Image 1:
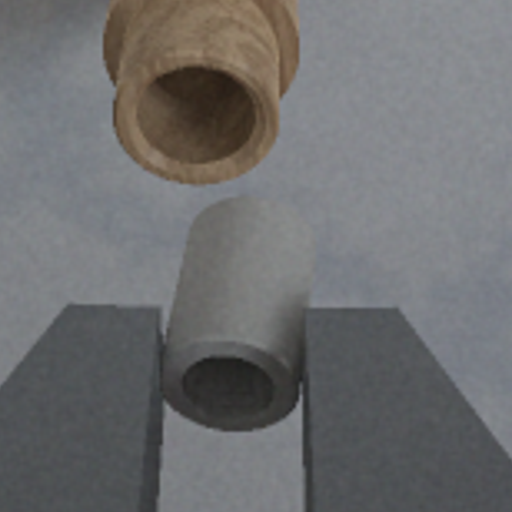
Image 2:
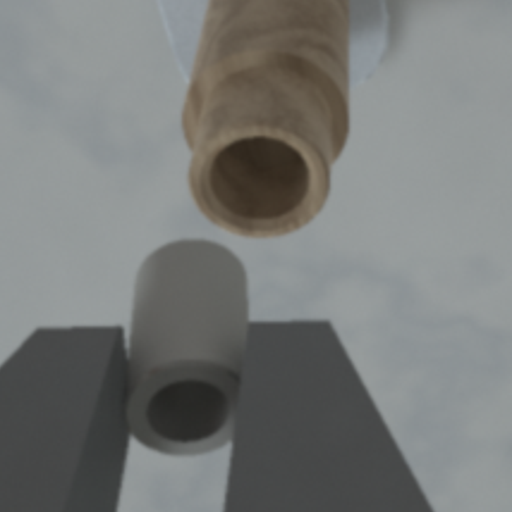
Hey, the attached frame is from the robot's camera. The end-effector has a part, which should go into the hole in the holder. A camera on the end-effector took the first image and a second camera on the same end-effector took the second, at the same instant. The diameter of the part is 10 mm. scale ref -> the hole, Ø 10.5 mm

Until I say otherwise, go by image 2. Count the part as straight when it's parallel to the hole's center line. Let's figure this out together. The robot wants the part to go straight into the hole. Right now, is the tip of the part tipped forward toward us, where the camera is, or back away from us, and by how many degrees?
Back away from us, 2 degrees.
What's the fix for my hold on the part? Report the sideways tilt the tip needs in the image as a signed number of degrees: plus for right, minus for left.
5°
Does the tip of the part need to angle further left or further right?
Further right
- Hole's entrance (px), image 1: [195, 122]
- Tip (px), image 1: [252, 245]
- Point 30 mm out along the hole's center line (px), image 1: [179, 359]
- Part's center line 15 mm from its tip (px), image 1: [229, 379]
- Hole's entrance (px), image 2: [259, 183]
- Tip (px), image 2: [191, 284]
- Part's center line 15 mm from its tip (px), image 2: [188, 404]
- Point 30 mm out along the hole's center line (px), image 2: [235, 397]
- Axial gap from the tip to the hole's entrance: 16 mm
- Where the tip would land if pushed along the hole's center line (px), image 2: [209, 180]
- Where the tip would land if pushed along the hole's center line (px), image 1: [253, 127]
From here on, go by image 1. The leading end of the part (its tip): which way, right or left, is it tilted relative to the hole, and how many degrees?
Right, 6°
